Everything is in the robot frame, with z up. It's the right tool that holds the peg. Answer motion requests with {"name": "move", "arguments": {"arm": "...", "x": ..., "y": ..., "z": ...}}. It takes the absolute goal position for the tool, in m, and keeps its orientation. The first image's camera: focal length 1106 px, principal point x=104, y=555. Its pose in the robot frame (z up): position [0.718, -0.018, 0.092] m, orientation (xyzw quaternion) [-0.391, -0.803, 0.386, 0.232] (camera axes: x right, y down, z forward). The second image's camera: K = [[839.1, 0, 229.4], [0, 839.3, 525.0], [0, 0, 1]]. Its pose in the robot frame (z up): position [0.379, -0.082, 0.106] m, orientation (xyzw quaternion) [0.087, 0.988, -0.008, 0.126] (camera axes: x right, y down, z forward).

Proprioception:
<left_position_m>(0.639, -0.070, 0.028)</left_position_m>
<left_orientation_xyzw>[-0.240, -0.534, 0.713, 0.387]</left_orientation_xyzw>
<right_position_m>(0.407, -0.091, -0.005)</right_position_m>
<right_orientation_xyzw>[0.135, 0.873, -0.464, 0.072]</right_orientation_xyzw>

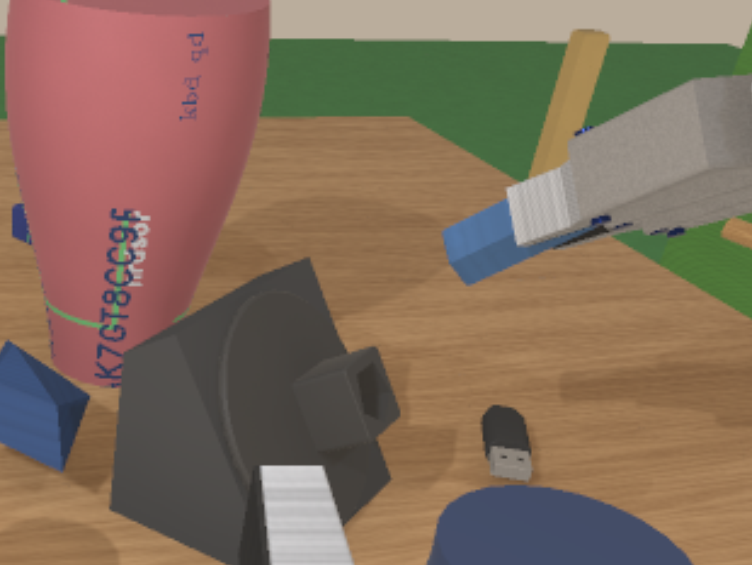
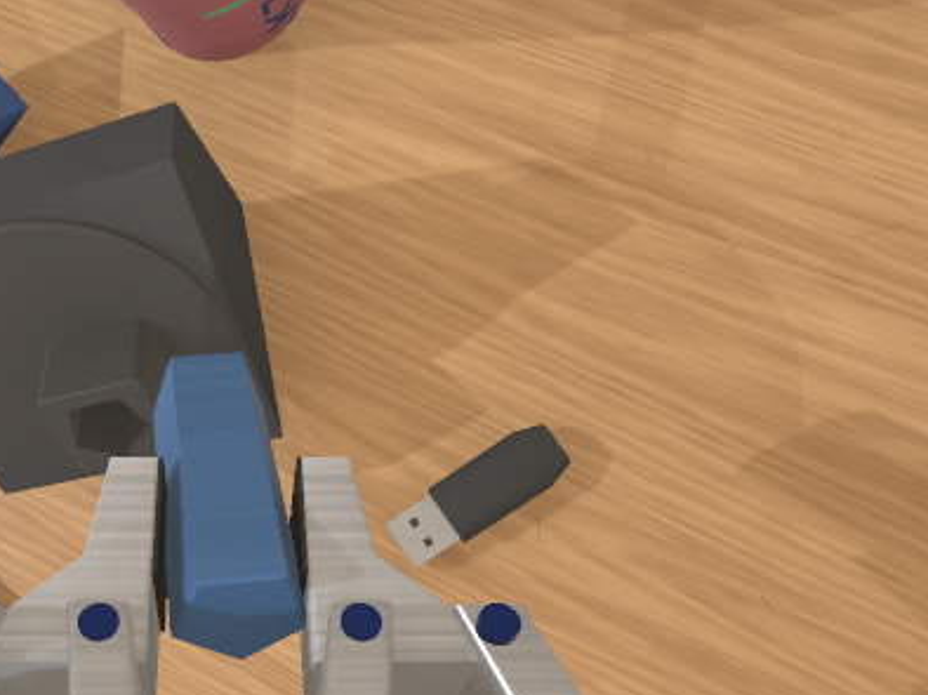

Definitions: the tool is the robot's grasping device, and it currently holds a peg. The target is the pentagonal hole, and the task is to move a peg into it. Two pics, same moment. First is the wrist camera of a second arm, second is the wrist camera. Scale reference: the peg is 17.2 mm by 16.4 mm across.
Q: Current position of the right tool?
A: (0.407, -0.091, -0.005)
